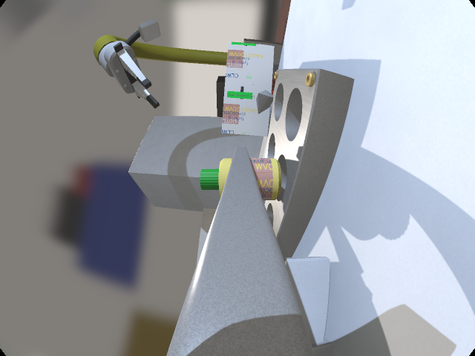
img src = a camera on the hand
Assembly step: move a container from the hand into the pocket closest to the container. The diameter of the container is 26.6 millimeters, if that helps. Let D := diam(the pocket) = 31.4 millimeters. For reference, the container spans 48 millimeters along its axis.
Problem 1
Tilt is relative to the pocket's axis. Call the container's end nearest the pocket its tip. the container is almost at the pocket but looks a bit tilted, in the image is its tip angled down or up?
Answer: its tip is angled up.

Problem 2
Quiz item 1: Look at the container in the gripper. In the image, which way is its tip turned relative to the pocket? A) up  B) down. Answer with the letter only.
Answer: A

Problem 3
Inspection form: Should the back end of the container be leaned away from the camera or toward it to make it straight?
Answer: The back end should be leaned 2° toward the camera.
